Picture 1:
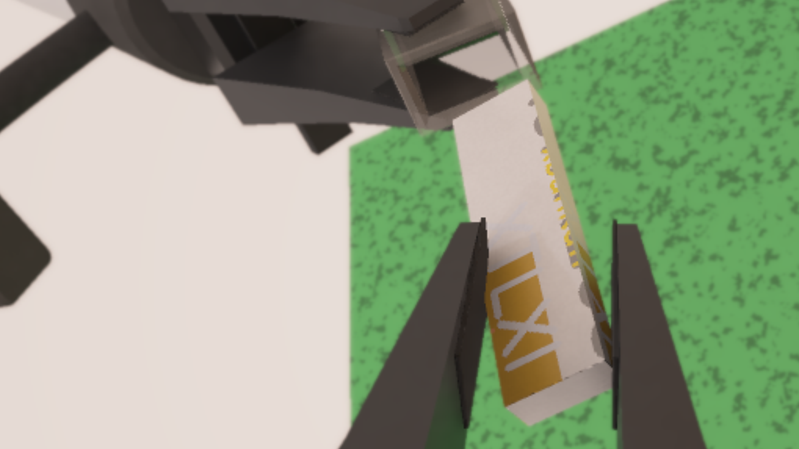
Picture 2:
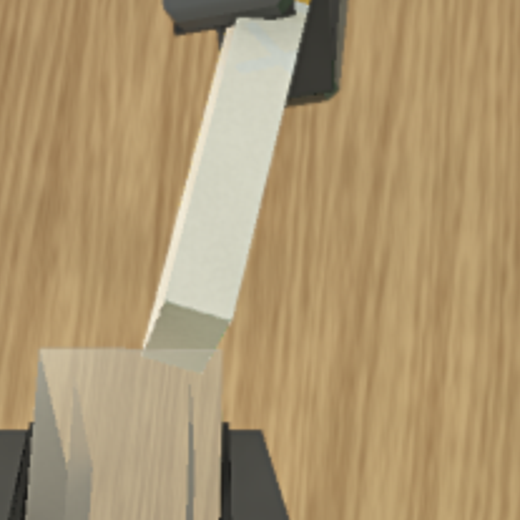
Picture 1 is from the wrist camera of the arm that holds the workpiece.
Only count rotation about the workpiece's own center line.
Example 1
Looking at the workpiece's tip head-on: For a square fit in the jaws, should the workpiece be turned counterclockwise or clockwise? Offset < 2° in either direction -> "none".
Counterclockwise

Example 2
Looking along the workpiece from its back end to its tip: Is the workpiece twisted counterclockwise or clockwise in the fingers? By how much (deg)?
Counterclockwise, 26°

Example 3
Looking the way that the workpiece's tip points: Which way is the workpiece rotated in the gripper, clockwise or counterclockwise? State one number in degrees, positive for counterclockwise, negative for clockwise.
+26

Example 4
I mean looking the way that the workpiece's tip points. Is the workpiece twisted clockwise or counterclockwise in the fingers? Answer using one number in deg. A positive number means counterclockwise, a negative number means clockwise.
+26
